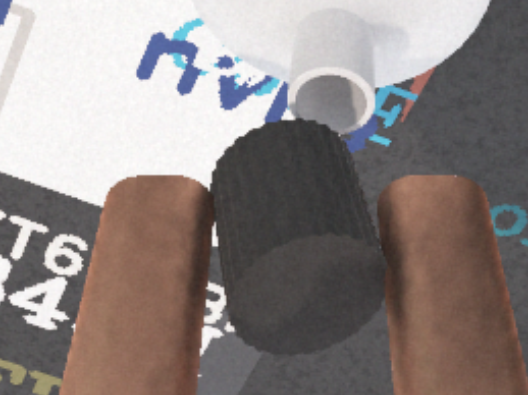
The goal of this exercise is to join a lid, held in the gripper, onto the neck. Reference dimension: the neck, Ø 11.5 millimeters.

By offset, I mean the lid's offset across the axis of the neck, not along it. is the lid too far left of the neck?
yes
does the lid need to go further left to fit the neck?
no
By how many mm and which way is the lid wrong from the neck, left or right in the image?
5.7 mm left
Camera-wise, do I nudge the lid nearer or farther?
nearer
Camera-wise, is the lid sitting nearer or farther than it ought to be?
farther
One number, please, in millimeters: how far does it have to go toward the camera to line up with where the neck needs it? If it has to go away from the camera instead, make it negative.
+8.3 mm
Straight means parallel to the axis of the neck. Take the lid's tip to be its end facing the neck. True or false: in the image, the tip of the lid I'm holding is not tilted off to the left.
False
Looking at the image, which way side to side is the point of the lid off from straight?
Left
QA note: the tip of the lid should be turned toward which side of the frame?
Right
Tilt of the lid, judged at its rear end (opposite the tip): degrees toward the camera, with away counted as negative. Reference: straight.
2°
